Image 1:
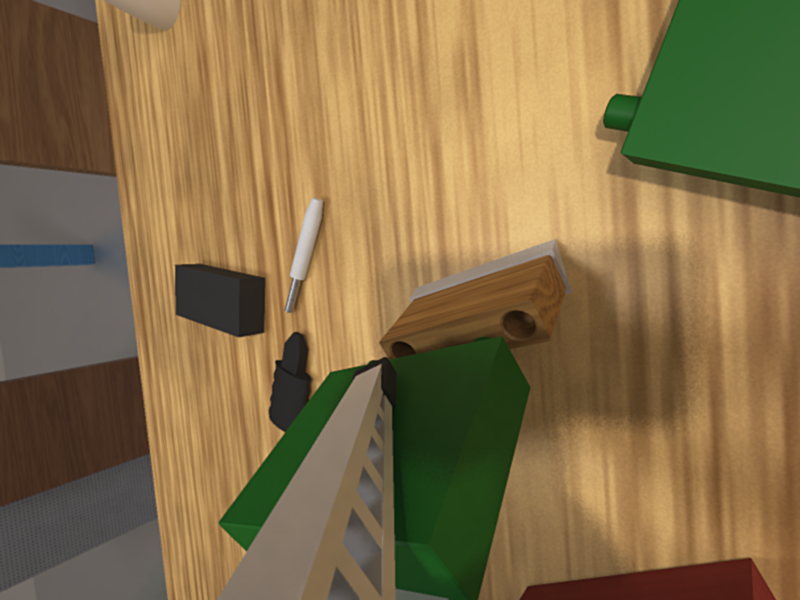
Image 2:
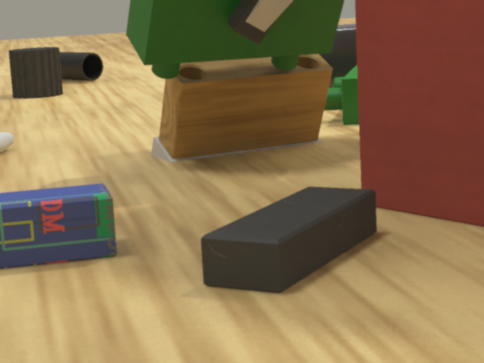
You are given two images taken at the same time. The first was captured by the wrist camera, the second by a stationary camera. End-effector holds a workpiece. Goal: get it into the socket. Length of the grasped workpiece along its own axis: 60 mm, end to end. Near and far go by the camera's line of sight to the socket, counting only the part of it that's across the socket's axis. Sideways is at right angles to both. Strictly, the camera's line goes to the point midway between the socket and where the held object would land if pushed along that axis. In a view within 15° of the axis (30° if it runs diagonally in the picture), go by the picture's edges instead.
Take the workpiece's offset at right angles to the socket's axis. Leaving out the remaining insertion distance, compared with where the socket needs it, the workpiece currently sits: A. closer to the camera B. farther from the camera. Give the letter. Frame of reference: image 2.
A

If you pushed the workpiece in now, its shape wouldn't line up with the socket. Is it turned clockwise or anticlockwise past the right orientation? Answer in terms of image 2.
It's turned clockwise past it.

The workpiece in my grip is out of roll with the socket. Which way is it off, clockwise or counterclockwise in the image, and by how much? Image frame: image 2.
Clockwise, by 2°.

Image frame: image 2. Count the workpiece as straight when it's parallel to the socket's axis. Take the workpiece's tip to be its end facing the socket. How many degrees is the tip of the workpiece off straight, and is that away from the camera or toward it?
4°, away from the camera

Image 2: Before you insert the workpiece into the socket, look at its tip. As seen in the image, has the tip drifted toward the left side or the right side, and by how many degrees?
The left side, 2 degrees

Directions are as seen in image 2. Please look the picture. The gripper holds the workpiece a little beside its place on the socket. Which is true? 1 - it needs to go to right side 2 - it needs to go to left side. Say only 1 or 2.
1

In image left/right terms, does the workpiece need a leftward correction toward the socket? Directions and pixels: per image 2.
No

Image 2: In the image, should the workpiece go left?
No
